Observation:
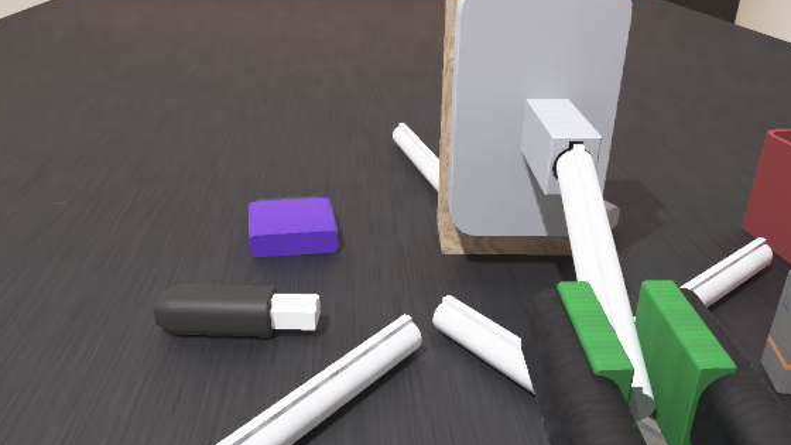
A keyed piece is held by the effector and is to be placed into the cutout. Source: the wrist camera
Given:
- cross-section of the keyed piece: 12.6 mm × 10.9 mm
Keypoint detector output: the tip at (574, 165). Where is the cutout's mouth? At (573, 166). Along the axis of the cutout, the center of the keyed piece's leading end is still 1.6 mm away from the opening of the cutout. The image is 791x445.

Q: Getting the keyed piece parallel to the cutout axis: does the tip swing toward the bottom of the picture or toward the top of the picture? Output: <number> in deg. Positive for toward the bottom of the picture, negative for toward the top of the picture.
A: 14.9

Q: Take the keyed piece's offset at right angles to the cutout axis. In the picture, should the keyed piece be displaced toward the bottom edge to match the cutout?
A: Yes

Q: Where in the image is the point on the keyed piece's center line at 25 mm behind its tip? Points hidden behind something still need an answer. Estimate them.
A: (586, 216)

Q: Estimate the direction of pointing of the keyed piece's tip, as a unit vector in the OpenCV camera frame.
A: [0.06, -0.70, 0.71]

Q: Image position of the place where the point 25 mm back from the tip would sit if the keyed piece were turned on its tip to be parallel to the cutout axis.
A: (596, 196)

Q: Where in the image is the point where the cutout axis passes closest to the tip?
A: (574, 168)
